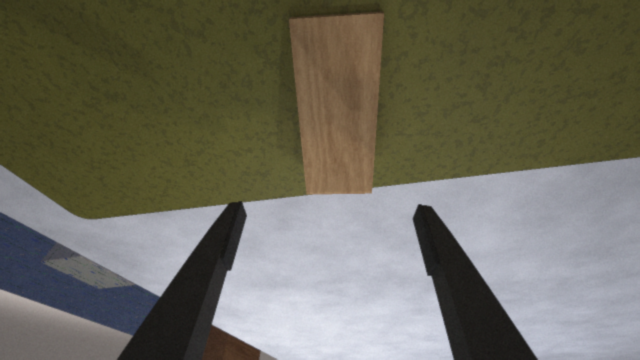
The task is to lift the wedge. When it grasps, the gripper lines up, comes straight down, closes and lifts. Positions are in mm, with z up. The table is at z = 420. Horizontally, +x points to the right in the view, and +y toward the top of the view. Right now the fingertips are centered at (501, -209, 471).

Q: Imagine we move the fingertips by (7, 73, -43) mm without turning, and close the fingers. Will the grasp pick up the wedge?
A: No.

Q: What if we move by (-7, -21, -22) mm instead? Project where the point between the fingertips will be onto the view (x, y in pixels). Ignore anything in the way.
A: (316, 202)

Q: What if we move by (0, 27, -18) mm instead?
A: (330, 141)
